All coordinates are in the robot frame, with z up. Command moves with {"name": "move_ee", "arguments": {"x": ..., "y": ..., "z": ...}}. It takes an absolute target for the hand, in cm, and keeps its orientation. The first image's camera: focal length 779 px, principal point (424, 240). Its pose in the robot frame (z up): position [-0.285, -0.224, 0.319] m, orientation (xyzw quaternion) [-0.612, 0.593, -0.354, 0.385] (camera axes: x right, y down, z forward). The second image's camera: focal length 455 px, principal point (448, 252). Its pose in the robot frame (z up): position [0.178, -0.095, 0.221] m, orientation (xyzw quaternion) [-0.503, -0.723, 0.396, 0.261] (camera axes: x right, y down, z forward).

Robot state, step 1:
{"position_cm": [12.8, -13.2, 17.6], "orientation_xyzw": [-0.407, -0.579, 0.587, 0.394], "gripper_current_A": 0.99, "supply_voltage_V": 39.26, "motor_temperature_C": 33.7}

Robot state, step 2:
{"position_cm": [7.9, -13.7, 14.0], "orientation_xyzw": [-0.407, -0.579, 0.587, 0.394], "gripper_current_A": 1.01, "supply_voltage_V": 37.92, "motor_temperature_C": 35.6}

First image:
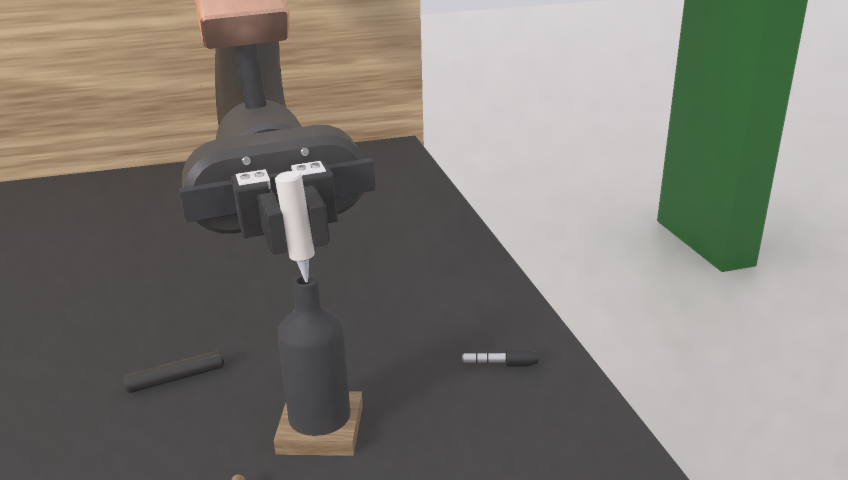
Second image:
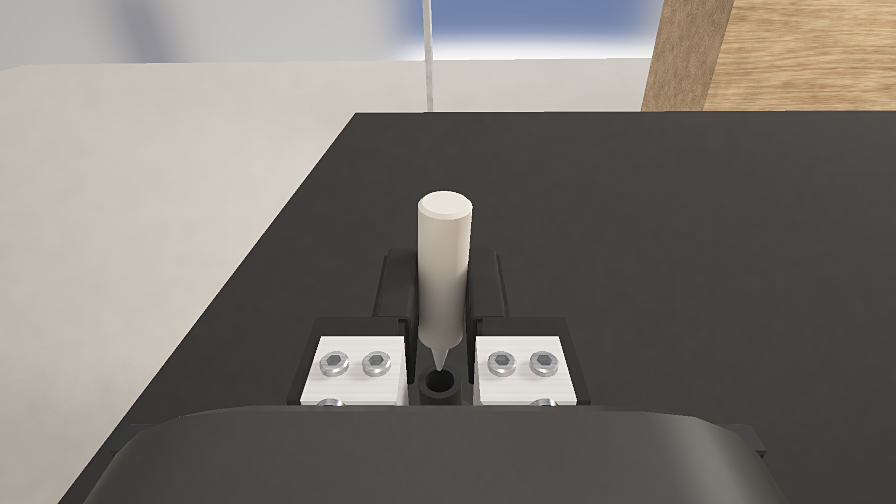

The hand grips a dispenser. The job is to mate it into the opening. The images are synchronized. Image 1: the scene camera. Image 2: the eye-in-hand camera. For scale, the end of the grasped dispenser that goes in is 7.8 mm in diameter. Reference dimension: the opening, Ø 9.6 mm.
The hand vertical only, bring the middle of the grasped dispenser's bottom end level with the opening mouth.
{"name": "move_ee", "arguments": {"x": 7.9, "y": -13.7, "z": 13.9}}
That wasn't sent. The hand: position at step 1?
[12.8, -13.2, 17.6]
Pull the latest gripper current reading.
1.01 A
